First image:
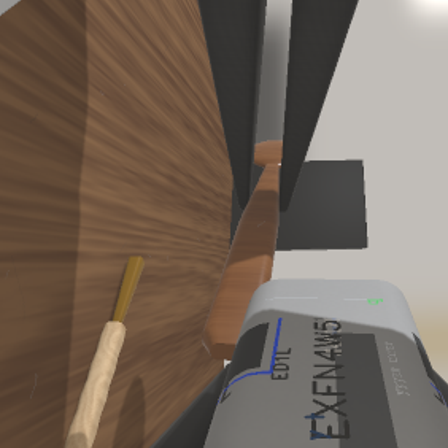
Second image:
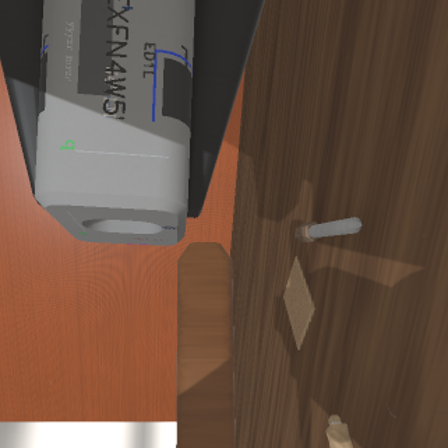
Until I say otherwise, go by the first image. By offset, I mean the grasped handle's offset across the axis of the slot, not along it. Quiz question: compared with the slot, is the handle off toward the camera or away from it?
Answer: Away from it
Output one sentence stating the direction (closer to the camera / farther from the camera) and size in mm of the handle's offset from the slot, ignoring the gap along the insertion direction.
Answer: The handle is 3.4 mm farther from the camera.
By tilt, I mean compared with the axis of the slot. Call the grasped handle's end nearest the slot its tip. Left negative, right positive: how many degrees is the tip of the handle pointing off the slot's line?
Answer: 3°
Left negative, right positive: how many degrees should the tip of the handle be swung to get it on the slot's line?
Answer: -3°
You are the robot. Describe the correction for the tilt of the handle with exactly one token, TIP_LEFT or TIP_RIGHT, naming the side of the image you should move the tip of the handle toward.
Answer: TIP_LEFT
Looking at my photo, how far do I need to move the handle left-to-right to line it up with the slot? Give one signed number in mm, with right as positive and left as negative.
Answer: +19.4 mm
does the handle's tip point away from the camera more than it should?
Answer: yes
